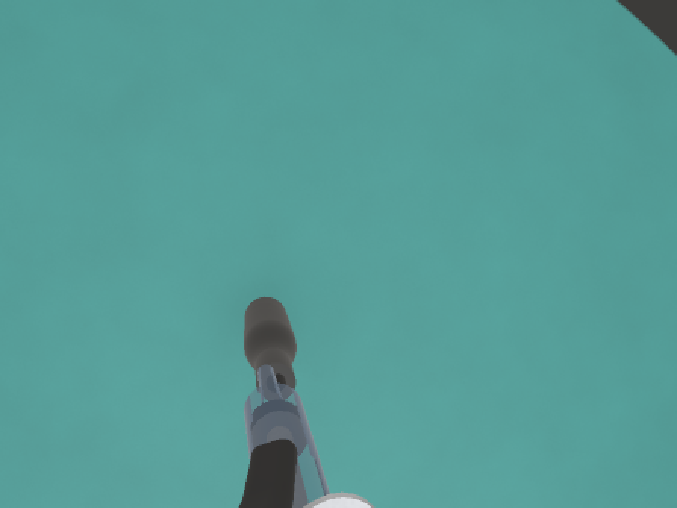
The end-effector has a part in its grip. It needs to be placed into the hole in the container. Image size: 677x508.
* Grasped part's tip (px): (265, 372)
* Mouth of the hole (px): (275, 382)
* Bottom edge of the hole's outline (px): (275, 392)
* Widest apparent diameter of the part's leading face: 16 px
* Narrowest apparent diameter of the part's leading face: 15 px
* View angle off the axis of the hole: 13°
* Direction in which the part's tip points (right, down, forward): [-0.06, -0.41, 0.91]
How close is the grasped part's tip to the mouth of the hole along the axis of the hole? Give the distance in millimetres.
Can't tell exactly from nearly end-on: roughly 0 to 19 mm. A side view would settle it.
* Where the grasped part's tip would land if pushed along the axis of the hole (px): (264, 364)
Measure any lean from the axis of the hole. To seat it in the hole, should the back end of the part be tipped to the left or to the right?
left
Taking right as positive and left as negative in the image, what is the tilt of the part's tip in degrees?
-3°
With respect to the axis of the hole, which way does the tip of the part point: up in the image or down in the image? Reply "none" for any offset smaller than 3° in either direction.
Up
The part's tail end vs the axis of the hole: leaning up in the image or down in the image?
Down
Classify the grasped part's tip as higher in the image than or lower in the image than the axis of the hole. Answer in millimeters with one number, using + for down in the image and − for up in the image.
-4.8
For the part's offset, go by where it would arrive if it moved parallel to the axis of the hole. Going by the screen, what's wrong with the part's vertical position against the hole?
It's high
